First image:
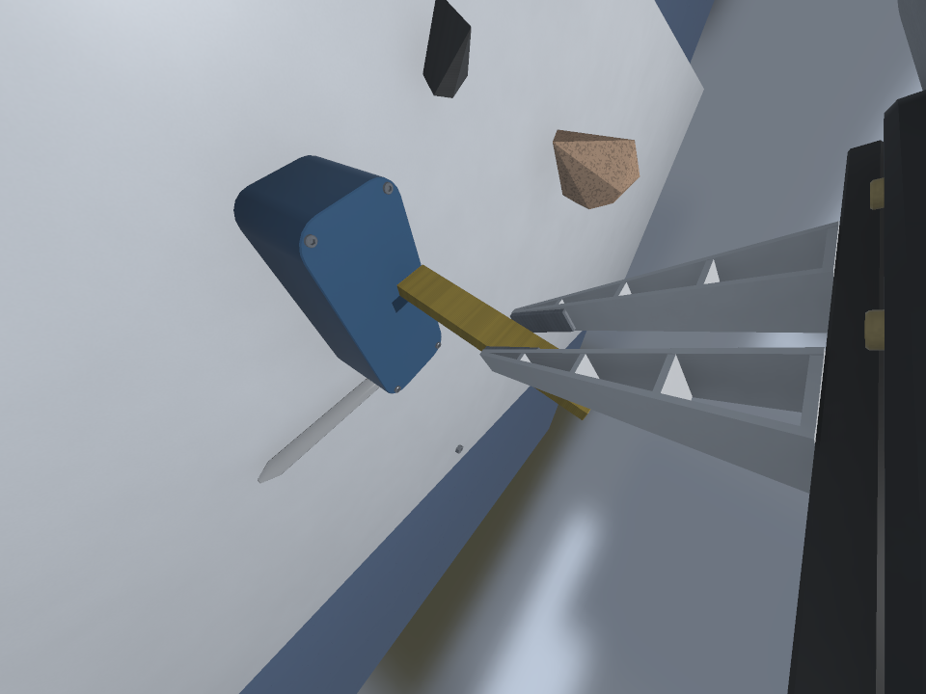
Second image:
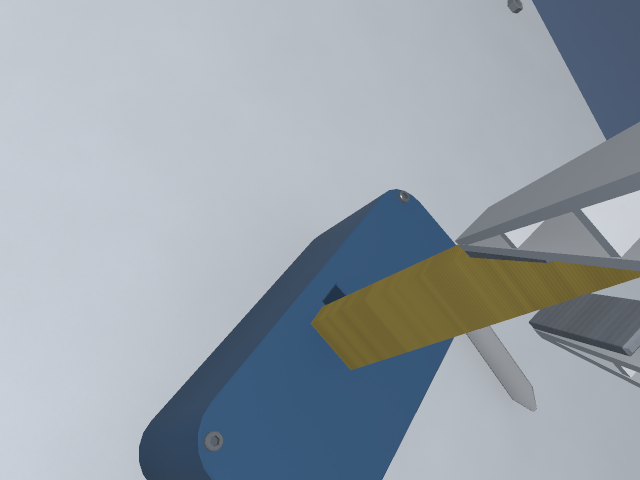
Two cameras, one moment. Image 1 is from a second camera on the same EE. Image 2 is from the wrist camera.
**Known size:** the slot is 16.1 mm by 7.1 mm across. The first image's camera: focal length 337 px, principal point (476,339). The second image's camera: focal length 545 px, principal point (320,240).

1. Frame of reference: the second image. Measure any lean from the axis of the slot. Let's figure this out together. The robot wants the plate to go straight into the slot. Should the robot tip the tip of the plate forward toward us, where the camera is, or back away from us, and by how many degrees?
Back away from us, 8 degrees.

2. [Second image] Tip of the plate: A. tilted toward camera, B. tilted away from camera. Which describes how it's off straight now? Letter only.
A

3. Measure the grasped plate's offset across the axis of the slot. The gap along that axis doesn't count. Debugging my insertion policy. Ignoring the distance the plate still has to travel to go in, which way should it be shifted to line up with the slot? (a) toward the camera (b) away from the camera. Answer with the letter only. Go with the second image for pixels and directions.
b

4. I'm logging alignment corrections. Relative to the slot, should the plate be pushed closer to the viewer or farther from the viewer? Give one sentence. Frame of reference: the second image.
It should be pushed farther from the viewer.

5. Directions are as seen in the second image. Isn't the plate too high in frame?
No

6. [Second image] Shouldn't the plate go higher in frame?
Yes
